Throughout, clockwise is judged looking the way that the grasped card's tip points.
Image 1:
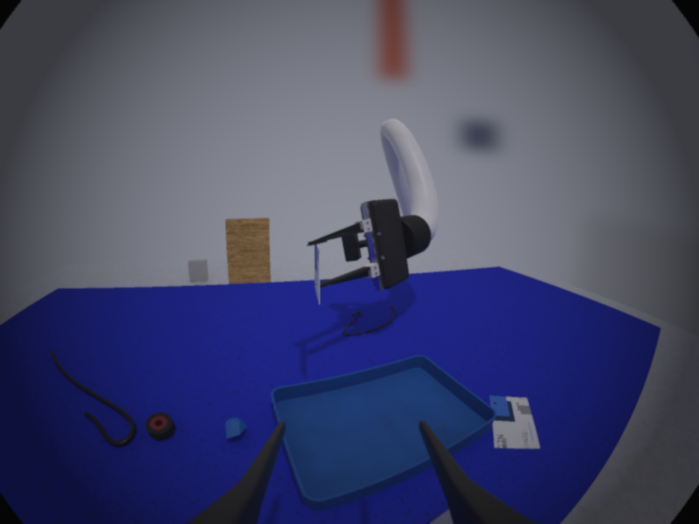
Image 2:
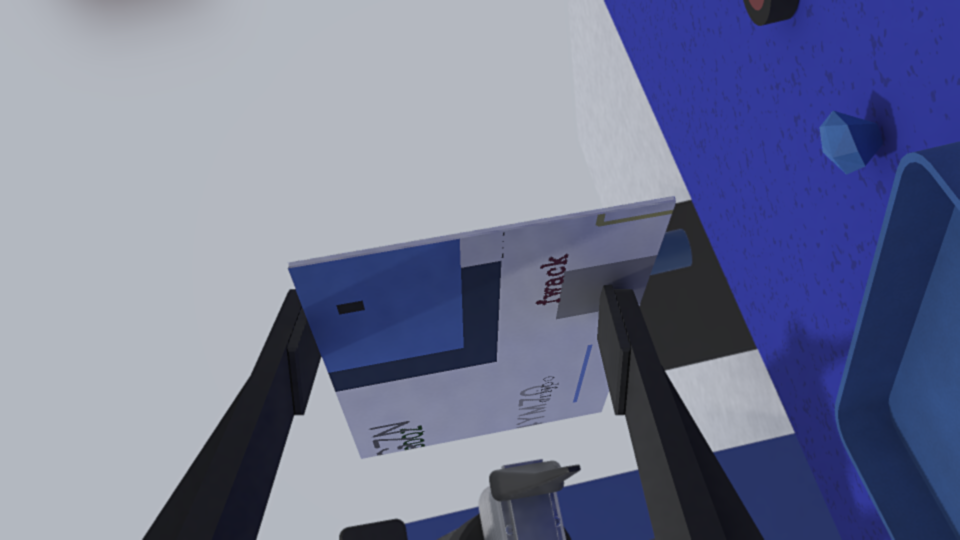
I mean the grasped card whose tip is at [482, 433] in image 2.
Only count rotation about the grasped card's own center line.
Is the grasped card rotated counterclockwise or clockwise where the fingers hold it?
counterclockwise

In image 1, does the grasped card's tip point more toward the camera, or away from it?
toward
